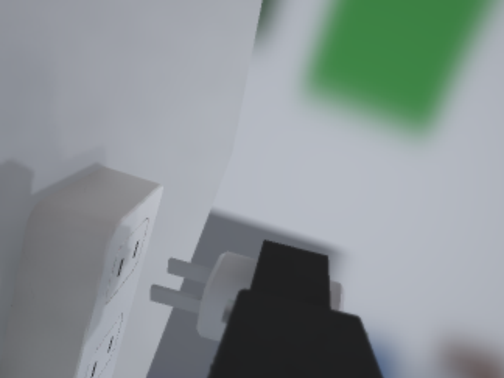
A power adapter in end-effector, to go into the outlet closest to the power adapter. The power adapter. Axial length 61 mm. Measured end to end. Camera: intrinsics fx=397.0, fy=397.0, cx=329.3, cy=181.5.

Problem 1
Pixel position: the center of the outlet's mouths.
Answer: (128, 258)
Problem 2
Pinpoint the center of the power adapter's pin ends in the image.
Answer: (159, 277)
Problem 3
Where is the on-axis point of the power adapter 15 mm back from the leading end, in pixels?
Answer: (203, 289)
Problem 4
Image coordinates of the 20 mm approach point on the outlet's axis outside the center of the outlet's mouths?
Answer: (188, 274)
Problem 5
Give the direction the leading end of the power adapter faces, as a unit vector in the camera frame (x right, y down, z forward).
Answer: [-0.96, -0.28, -0.06]
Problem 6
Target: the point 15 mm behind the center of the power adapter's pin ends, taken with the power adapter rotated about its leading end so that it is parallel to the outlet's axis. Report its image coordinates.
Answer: (204, 289)
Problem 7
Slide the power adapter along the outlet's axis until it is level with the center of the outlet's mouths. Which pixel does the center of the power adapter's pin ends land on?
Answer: (124, 268)
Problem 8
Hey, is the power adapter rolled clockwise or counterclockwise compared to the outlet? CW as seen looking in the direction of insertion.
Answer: Counterclockwise
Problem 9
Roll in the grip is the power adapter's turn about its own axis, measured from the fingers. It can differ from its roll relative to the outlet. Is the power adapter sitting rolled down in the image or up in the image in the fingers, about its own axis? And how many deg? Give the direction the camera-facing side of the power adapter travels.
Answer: 10° down
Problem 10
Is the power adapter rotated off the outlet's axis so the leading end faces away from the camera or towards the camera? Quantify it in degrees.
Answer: 7° away
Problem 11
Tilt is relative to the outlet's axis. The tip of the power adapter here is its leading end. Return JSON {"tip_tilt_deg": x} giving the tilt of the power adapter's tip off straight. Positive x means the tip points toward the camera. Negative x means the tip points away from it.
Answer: {"tip_tilt_deg": -7}
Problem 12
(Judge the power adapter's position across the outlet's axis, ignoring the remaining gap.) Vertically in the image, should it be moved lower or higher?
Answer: Higher
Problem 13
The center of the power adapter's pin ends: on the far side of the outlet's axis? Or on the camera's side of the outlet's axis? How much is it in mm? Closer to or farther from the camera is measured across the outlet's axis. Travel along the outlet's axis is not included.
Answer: Can't tell exactly from this view: somewhere between 2.0 mm to the camera's side and 8.0 mm to the far side. A closer look or another angle would help.
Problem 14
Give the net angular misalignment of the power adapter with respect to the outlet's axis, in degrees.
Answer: 7
